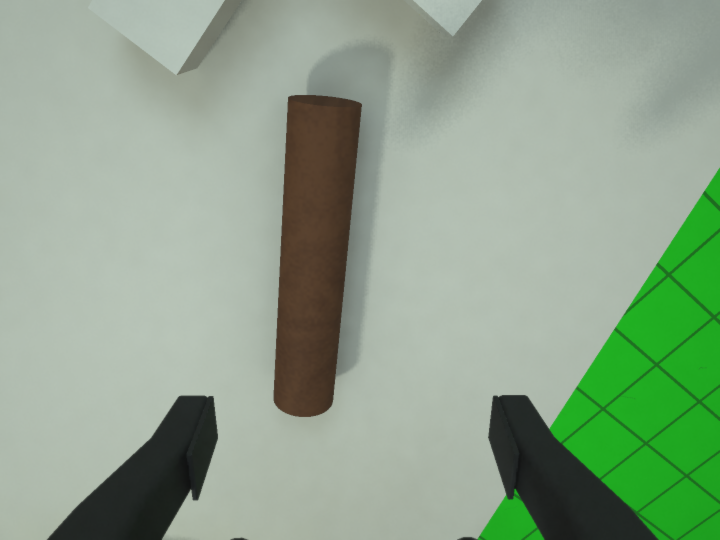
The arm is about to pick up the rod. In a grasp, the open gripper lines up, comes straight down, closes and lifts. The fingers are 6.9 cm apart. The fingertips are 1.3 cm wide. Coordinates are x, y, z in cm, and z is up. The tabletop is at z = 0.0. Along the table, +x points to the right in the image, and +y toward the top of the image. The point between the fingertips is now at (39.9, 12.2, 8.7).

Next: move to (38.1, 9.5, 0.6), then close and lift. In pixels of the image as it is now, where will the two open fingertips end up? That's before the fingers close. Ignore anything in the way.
(221, 342) and (395, 342)

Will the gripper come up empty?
No

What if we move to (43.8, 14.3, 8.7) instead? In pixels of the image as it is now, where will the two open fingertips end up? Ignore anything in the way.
(373, 342) and (662, 342)

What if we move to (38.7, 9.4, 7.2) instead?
(198, 461) and (432, 460)

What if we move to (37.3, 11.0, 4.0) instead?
(171, 357) and (379, 357)

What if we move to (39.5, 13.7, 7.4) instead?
(208, 338) and (472, 338)

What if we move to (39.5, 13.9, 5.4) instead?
(220, 296) and (458, 296)

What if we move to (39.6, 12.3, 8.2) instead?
(208, 400) and (474, 399)

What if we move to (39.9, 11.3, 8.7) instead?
(219, 444) and (487, 444)

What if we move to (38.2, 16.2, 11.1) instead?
(74, 319) and (445, 319)
